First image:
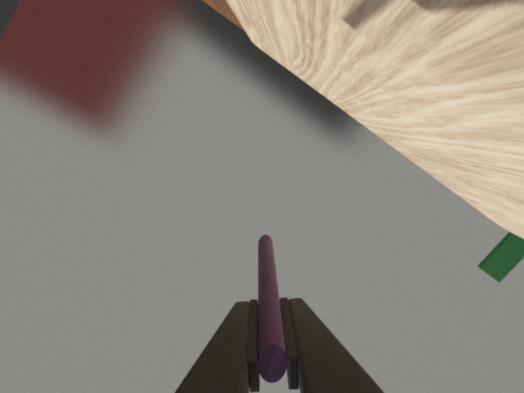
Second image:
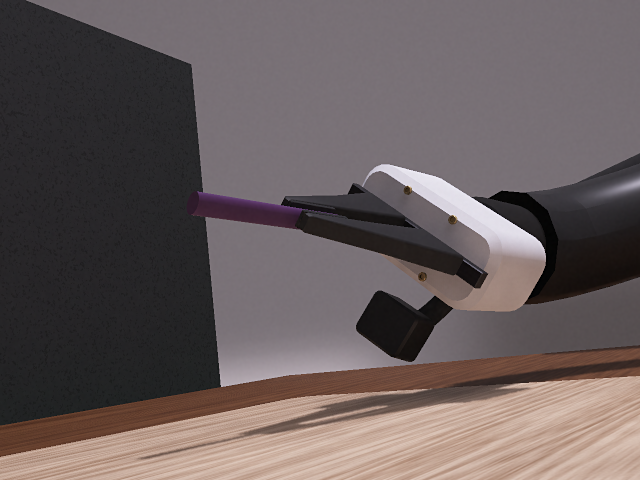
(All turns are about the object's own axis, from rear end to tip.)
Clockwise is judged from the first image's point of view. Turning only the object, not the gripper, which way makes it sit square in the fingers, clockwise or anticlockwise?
Anticlockwise

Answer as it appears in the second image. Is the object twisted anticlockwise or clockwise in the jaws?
Anticlockwise

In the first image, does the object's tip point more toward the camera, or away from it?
Away
